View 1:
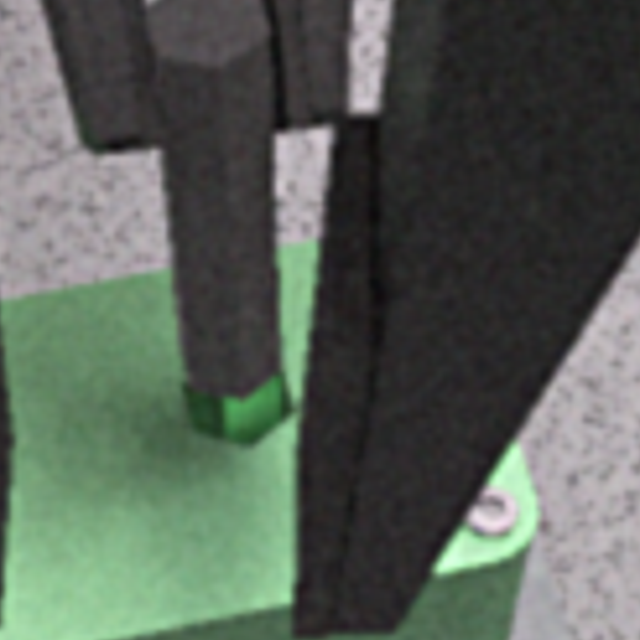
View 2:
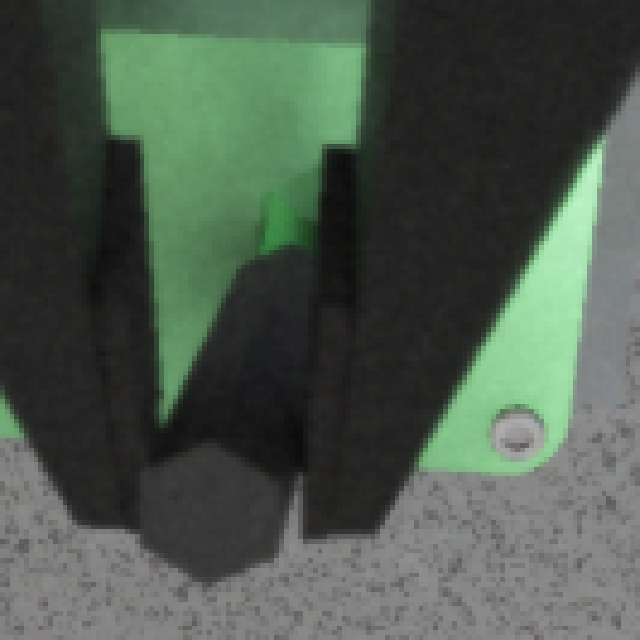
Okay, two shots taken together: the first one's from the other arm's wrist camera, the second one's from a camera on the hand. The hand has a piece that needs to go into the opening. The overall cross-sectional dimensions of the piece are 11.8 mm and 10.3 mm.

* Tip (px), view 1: (230, 358)
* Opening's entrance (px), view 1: (238, 397)
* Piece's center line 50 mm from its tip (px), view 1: (207, 35)
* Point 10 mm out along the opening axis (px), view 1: (237, 349)
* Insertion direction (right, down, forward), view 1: [-0.01, 0.46, 0.89]
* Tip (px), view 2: (288, 299)
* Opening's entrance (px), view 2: (314, 230)
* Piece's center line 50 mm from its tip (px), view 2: (213, 504)
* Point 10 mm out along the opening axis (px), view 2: (306, 260)
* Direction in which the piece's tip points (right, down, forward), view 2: [0.09, -0.42, 0.90]
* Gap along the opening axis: 13.2 mm
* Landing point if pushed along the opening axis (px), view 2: (299, 256)
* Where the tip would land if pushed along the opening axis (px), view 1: (231, 422)

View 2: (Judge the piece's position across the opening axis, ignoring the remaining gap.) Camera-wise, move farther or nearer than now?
Nearer

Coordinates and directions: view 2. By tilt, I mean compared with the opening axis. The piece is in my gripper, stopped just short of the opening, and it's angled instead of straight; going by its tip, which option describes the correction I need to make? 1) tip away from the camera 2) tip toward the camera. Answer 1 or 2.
2

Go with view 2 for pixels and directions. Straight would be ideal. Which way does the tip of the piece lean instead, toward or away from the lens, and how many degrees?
Away from the lens, 2°

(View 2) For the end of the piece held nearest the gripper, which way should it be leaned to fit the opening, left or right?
right

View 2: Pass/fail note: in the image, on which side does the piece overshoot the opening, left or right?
Left

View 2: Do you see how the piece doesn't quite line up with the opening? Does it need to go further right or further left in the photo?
It needs to go further right.

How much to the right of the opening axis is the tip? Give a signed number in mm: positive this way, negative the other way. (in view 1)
-0.8
